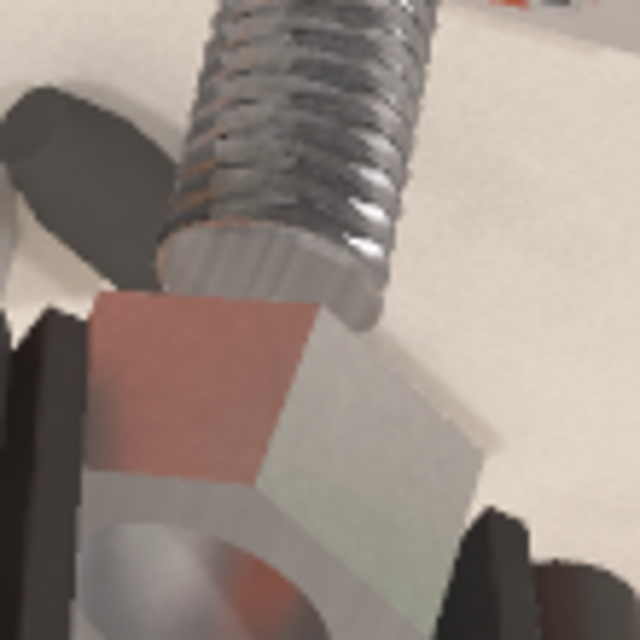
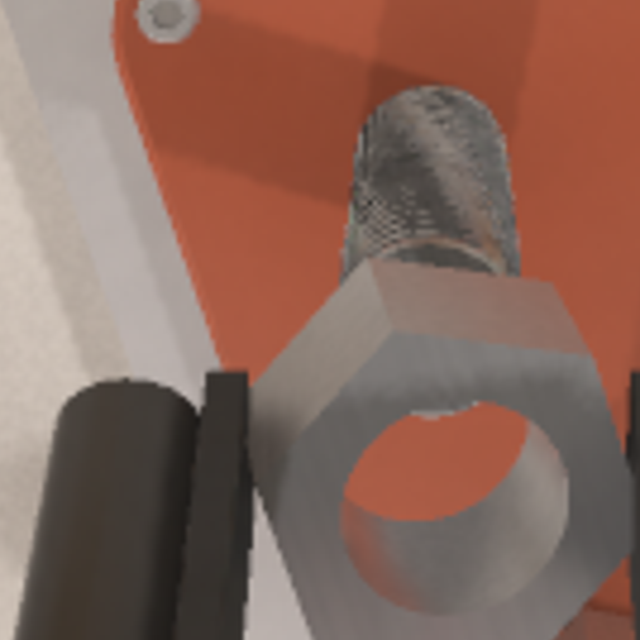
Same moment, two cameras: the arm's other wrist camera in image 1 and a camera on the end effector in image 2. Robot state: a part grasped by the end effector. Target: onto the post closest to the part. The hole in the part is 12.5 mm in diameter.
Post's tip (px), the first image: [267, 293]
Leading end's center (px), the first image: [265, 429]
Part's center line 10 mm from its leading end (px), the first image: [198, 608]
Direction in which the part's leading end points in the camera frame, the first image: [0.31, -0.60, 0.74]
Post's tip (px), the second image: [430, 329]
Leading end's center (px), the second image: [424, 421]
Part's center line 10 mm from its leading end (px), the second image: [455, 507]
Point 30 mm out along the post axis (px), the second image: [427, 553]
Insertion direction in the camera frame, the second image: [0.00, -0.12, 0.99]
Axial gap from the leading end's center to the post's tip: 8.2 mm
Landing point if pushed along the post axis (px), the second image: [425, 368]
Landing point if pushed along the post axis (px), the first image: [297, 278]
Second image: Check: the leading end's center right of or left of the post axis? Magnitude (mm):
Left, 0.3 mm
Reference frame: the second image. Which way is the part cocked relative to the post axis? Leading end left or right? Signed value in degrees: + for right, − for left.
-10
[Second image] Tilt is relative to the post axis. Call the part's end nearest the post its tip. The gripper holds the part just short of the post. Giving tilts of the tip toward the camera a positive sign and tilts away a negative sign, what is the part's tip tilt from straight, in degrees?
+4°
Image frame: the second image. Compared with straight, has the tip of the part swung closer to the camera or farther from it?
closer
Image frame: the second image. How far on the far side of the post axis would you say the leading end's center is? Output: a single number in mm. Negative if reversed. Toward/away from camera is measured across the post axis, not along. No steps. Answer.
2.5
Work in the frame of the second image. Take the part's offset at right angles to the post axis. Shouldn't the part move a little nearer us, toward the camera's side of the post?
Yes
